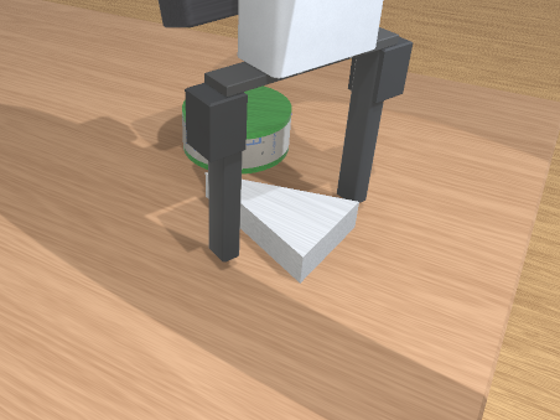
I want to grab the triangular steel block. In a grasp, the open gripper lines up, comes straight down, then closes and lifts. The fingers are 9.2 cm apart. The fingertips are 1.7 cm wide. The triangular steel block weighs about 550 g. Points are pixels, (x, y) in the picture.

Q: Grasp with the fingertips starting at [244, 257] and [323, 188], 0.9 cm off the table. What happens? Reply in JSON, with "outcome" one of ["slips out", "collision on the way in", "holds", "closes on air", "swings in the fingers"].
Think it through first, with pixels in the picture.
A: Way in: clear.
The fingers overlap it by 1.2 cm from their tips.
Width at the pads: 5.0 cm
Once gripped, the pads press on it about 20° from head-on.
Weight: about 550 g
Center of mass: [285, 220], 0.0 cm horizontally from the middle of where it's gripped
The pads can hold that.
Answer: {"outcome": "holds"}
